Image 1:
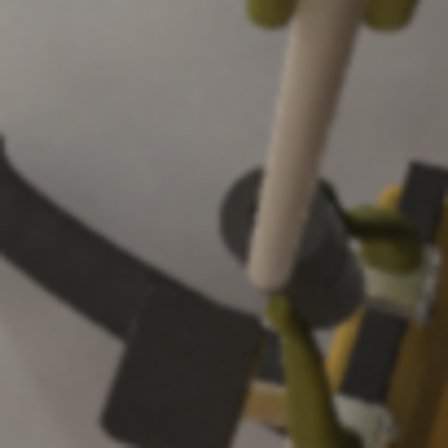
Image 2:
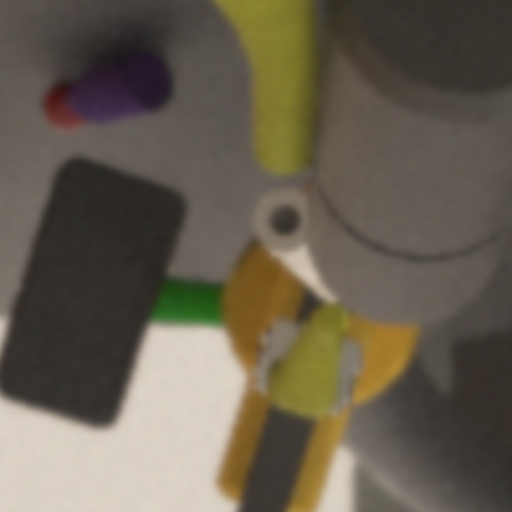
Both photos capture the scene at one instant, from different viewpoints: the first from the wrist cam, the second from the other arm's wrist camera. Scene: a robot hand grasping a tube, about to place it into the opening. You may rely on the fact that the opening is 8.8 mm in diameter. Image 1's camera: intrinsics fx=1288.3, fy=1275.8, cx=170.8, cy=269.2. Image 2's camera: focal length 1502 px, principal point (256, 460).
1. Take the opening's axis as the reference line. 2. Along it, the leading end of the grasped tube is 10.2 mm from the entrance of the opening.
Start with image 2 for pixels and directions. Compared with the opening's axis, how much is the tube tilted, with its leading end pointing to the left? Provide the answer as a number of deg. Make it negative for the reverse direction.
5
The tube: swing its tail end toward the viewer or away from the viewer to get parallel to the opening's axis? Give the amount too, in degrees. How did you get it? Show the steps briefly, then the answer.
Leading end at (285, 220)
20 mm back along its center line: (300, 238)
If it were straight, that would be at (282, 279)
The difference has a component of 40.2 px away from the viewer
At about 7.49 px/mm, that's 40.2 / 7.49 = 5.4 mm
Its tail end leans asin(5.4 / 20) = 16° that way, so its leading end points toward the viewer
Answer: toward, 16°
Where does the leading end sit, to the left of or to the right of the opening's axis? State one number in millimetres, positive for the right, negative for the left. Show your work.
Leading end at (285, 220), opening at (402, 233)
Gap along the axis ≈ 10.2 mm
Pushed straight in, it lands at (286, 185)
Its miss has a component of 121.8 px to the left
Scale that way ≈ 9.39 px/mm
Offset = 121.8 / 9.39 = 13.0 mm
Answer: -13.0
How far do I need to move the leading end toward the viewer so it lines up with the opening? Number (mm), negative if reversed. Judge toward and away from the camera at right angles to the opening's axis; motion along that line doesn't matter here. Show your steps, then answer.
Image 2: leading end at (285, 220), opening at (402, 233)
Image 1: leading end at (269, 270), opening at (273, 216)
Let g be the gap along the axis, d the offset away from image 2's camera, and s the offset to the right in image 2
s ≈ -13.0 mm
In image 2 it looks 1.8 mm out along the axis: 0.37 g - 0.92 d - 0.1 s = 1.8
In image 1 it looks -5.7 mm across the axis (right is positive): 0.76 d + 0.65 s = -5.7
Solving: g = 10.3 mm, d = 3.6 mm
Answer: 3.6
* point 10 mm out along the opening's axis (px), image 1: (261, 198)
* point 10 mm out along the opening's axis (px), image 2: (394, 265)
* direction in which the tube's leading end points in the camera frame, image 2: [-0.12, 0.04, -0.99]
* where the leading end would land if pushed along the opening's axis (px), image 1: (280, 285)
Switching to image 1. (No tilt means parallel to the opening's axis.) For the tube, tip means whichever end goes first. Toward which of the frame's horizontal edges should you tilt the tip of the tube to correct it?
Toward the top edge
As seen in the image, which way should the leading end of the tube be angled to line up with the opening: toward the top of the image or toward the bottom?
top
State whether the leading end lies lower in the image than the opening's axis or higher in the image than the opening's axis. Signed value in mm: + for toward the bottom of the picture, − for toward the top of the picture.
13.4
